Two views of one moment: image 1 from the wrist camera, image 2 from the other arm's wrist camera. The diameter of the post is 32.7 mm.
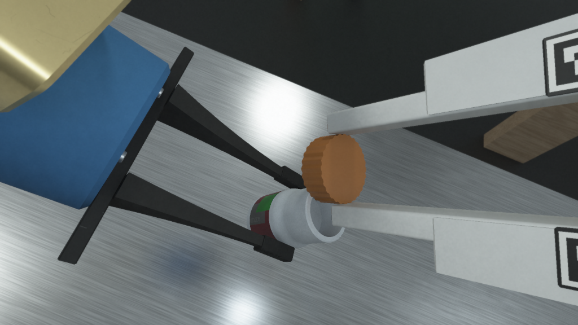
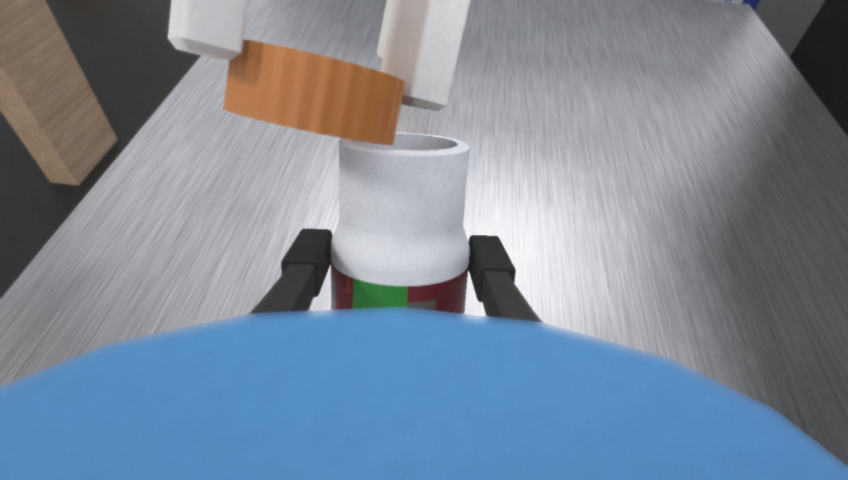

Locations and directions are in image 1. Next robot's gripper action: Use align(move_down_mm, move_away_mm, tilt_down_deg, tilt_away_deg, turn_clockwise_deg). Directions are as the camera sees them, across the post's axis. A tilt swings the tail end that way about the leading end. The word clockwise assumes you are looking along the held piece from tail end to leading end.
align(23.6, -2.5, -11, 0, 0)
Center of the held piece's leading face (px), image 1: [325, 169]
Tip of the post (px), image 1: [327, 212]
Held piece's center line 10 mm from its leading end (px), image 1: [339, 169]
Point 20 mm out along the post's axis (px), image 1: [356, 207]
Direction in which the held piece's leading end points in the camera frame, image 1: [-0.65, 0.05, 0.76]
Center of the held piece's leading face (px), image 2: [311, 126]
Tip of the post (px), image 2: [404, 141]
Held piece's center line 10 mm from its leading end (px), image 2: [319, 81]
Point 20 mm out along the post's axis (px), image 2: [407, 56]
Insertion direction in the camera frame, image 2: [-0.05, 0.94, 0.34]
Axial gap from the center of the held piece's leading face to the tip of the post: 4 mm
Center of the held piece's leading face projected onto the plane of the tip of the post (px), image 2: [312, 144]
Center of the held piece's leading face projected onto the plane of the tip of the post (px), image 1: [320, 171]

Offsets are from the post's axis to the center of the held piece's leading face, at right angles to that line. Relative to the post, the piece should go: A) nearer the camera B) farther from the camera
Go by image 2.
B

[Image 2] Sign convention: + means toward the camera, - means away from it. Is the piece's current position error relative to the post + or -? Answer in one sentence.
The error is +.
